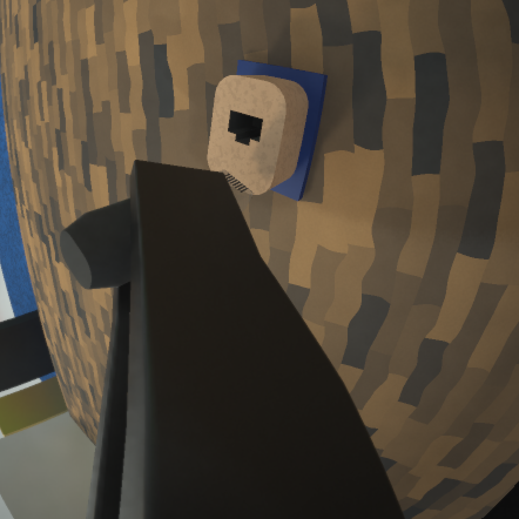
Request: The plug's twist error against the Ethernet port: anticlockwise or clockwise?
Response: The twist error is clockwise.
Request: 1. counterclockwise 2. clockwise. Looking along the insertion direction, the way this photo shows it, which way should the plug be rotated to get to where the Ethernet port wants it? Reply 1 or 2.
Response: 1
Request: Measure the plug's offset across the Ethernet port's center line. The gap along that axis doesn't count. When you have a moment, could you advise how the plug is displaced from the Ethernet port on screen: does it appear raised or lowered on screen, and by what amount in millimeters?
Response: Lowered, 16.9 mm
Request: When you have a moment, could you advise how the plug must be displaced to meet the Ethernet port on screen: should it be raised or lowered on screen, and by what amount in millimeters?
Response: Raised, 16.9 mm
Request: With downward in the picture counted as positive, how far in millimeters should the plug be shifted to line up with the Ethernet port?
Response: -16.9 mm
